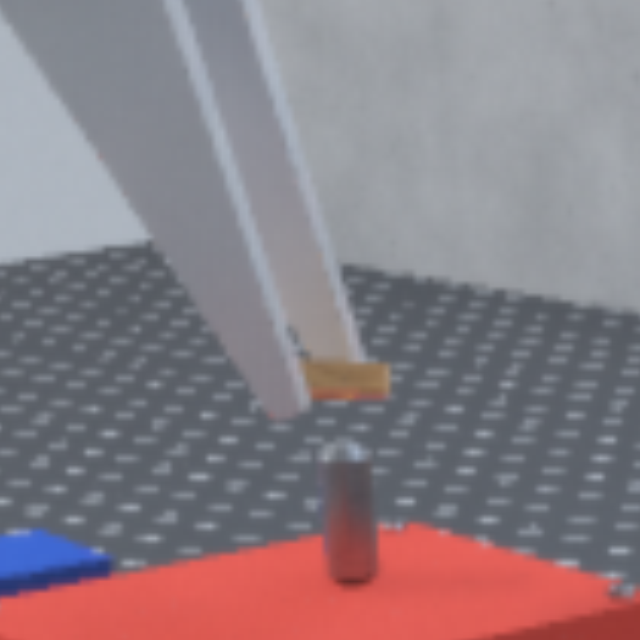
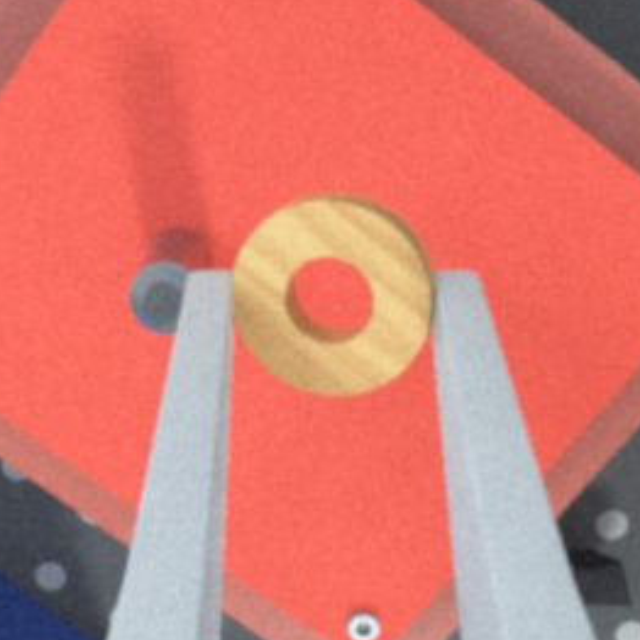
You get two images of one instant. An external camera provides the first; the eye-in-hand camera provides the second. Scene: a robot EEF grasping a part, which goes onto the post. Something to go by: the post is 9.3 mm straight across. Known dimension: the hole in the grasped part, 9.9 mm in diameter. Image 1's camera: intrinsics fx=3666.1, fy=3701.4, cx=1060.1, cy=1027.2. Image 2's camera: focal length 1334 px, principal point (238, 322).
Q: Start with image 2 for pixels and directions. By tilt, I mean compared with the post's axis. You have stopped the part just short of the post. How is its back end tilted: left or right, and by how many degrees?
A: Left, 14°

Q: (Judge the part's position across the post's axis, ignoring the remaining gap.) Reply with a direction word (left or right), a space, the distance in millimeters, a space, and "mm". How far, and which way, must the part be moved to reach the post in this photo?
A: left 21 mm

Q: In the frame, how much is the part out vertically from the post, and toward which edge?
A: 5 mm, toward the top edge

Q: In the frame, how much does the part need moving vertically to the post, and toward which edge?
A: 5 mm, toward the bottom edge
